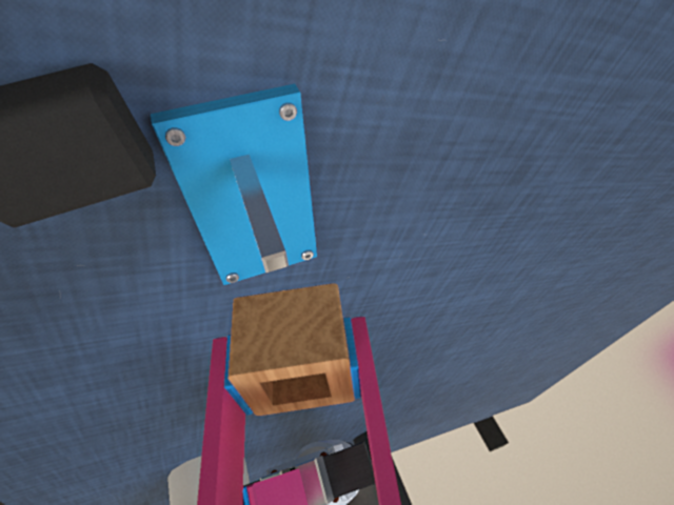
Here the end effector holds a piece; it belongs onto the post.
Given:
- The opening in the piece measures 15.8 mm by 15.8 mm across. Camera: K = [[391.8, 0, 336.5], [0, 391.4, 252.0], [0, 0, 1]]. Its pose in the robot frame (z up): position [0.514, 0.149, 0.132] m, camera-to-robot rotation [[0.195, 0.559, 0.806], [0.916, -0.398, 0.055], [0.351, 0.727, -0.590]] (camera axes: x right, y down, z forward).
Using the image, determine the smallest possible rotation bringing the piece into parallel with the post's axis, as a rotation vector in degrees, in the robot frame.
[-13, 4, 0]
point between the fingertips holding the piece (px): (295, 342)
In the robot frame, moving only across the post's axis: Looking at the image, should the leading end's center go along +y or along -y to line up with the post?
+y
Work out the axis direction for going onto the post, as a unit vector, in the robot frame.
[0.00, 0.00, -1.00]
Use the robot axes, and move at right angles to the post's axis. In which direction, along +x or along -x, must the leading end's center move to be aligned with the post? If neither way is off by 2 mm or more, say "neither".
-x
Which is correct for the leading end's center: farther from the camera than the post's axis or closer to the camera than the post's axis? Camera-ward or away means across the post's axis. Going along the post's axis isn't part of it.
farther
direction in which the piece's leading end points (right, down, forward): [-0.12, -0.75, 0.65]
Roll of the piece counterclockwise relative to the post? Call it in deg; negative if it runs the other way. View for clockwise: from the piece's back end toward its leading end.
3
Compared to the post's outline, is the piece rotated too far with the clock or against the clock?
against
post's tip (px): (276, 263)
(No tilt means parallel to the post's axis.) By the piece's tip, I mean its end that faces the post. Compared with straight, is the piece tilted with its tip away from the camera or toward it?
It's tilted with its tip away from the camera.
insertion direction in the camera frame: [-0.35, -0.73, 0.59]
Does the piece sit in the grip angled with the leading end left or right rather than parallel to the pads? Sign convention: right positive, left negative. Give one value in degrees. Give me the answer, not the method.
0
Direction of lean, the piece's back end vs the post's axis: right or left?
left
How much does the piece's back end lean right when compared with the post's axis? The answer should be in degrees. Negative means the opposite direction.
-14
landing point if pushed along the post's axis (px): (278, 273)
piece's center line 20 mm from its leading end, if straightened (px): (316, 381)
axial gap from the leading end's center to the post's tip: 0.017 m
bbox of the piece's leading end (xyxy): [231, 281, 344, 346]
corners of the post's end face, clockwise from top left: (265, 261), (284, 255), (286, 266), (268, 272)
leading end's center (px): (293, 317)
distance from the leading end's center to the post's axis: 0.005 m
